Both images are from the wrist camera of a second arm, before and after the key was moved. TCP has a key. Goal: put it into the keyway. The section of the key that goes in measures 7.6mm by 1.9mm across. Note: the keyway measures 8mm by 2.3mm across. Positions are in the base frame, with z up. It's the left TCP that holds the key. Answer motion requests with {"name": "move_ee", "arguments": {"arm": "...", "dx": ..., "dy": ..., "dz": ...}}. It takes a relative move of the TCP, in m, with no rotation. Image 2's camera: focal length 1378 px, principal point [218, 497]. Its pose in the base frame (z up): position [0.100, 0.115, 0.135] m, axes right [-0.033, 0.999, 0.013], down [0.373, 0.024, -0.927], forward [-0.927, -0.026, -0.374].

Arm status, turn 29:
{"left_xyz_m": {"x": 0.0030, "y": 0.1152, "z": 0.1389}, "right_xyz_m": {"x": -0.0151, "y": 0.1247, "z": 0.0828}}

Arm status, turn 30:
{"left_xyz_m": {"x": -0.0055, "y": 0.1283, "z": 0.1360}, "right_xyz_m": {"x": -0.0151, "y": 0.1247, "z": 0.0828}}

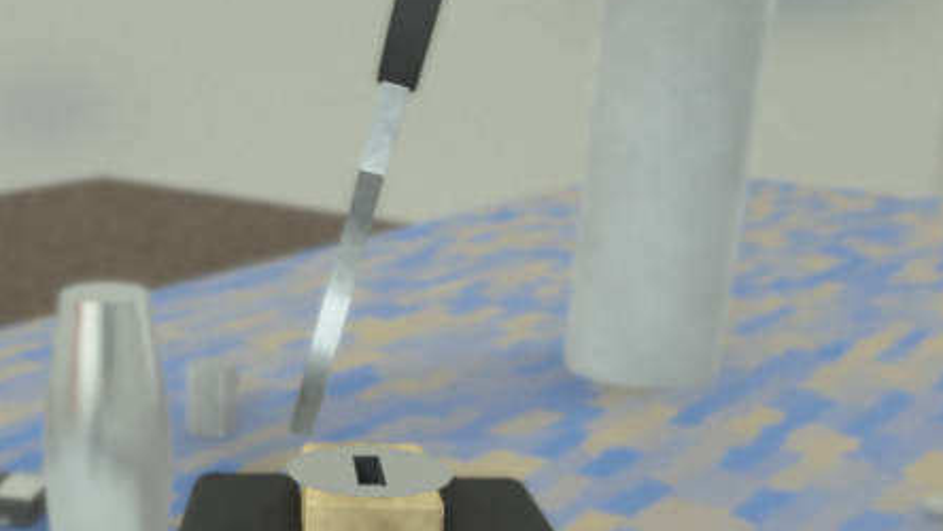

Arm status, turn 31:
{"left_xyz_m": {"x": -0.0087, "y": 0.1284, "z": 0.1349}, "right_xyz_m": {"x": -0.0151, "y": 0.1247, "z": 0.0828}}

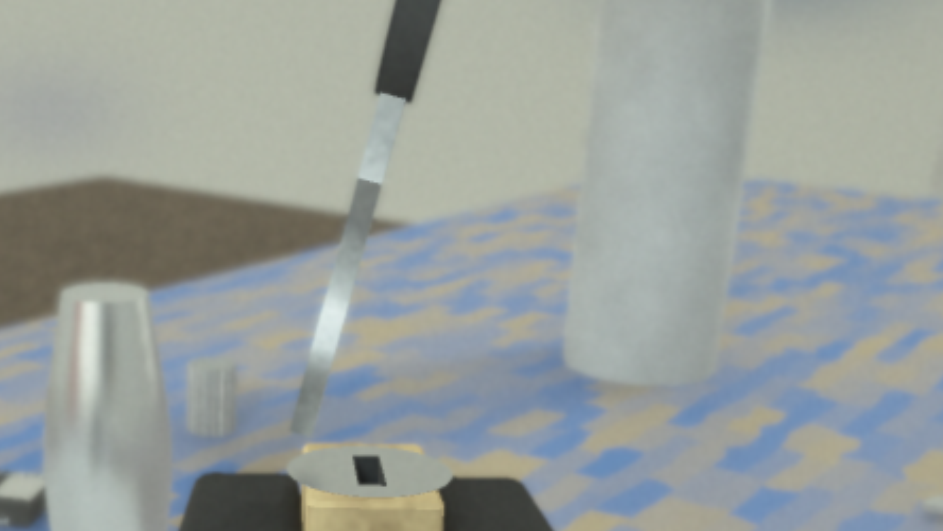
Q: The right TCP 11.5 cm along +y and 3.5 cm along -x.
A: {"name": "move_ee", "arguments": {"arm": "right", "dx": -0.0350, "dy": 0.1150, "dz": 0.0000}}

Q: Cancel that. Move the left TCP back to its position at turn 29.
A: {"name": "move_ee", "arguments": {"arm": "left", "dx": 0.0117, "dy": -0.0132, "dz": 0.0040}}
